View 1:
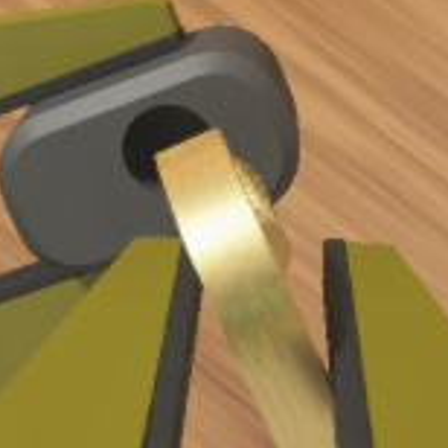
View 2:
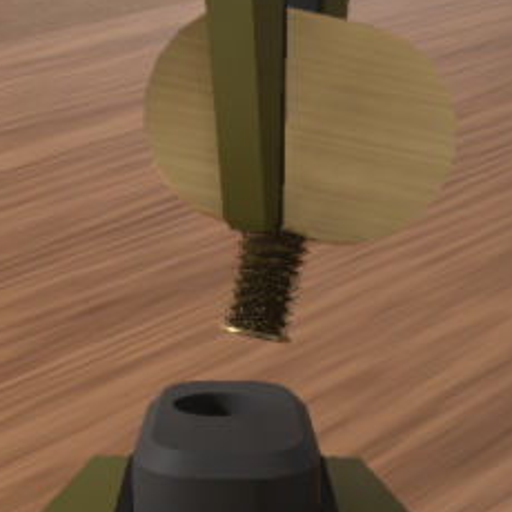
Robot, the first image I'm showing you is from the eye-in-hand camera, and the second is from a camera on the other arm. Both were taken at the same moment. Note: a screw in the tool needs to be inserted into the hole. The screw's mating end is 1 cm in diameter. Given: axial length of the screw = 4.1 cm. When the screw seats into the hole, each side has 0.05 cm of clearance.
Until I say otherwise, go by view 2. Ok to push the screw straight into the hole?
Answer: Not yet. Swing the screw's rear end 11° left and 10° towards the camera, pivoting on its tip. Shift the screw 4.7 mm left and 4.6 mm towards the camera. Then push it straight in.
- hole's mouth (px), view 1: [169, 149]
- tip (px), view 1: [217, 195]
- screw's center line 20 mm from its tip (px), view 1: [255, 290]
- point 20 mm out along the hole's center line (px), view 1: [151, 213]
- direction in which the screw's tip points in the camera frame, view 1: [-0.23, -0.31, 0.92]
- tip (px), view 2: [254, 336]
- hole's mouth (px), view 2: [216, 403]
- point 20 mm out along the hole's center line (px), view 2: [217, 243]
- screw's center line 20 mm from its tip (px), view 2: [286, 183]
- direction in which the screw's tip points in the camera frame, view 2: [-0.21, 0.98, -0.01]
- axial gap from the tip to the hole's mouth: 7.6 mm
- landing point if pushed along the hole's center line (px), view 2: [253, 394]
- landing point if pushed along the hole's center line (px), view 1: [220, 171]
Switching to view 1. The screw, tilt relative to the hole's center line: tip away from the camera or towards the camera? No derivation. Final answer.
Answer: towards
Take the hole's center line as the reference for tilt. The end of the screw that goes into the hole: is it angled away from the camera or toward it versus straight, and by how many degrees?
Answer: Toward the camera, 4°
